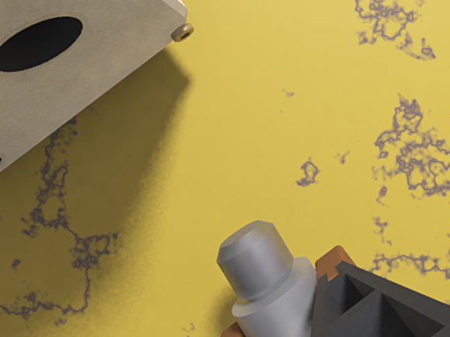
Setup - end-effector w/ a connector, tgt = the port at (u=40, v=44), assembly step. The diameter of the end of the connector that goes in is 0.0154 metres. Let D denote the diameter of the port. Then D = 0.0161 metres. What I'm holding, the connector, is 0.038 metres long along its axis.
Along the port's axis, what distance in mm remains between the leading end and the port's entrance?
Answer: 51.7 mm
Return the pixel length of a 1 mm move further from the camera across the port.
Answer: 2.6
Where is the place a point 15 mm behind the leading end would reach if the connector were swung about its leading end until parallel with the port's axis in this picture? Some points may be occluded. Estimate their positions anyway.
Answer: (278,284)
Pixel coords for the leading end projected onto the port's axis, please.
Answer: (215,275)
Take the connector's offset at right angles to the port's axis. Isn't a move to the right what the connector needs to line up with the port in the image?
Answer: No
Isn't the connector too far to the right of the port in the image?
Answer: Yes
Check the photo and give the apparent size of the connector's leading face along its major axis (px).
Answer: 48
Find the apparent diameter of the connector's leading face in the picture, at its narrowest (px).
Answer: 8
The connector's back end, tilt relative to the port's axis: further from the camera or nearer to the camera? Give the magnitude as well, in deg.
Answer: 2° further
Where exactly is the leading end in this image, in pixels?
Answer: (239,233)
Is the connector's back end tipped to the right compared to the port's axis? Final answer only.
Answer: No
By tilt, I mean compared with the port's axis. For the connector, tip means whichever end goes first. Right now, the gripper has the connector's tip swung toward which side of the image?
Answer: Right
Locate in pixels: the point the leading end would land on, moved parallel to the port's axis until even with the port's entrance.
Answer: (105,56)
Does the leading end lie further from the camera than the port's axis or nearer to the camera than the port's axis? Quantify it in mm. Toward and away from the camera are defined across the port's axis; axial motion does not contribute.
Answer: 22.0 mm further
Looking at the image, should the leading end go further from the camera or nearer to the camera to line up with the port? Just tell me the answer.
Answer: Nearer
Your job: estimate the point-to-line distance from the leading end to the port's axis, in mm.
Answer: 23.6
